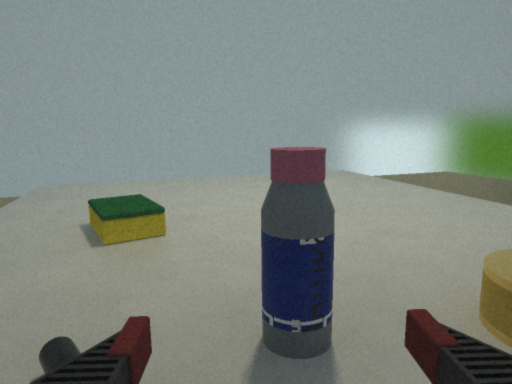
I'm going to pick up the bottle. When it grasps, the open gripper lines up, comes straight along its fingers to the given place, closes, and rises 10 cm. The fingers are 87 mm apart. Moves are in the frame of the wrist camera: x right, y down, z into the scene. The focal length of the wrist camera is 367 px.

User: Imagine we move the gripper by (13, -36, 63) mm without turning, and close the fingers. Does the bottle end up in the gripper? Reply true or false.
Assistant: true
